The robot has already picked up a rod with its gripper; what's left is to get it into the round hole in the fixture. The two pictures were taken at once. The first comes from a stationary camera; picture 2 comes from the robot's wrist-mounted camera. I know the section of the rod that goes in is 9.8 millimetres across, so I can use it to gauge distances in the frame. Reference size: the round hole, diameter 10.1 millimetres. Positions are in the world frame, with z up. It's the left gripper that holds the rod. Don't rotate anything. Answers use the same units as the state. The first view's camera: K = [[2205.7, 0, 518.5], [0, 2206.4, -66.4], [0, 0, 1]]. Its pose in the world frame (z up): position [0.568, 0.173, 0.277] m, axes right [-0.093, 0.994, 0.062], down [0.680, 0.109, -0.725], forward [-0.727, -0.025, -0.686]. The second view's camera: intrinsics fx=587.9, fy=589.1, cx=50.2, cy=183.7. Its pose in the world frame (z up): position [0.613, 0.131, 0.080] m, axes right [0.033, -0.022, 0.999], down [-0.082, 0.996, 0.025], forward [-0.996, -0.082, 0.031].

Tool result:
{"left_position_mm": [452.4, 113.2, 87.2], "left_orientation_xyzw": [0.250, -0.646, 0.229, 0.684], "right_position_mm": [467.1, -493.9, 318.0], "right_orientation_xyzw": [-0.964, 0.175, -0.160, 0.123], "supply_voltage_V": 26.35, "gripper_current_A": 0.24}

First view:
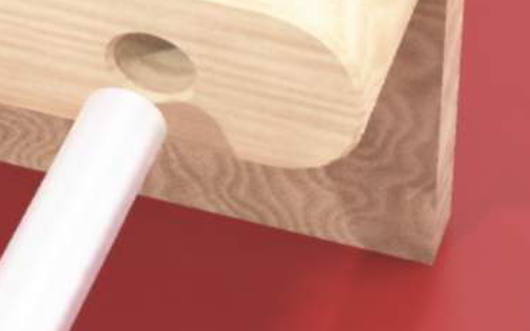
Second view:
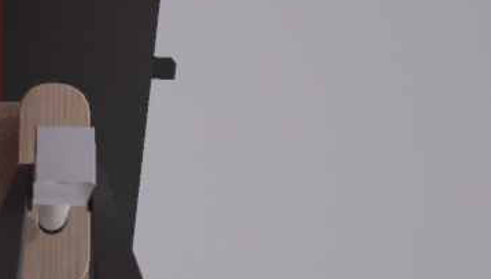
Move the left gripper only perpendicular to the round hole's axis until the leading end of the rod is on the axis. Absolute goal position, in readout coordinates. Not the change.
[452.4, 113.2, 87.3]
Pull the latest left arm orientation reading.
[0.250, -0.646, 0.229, 0.684]
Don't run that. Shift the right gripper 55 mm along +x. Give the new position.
[522.1, -493.9, 318.0]
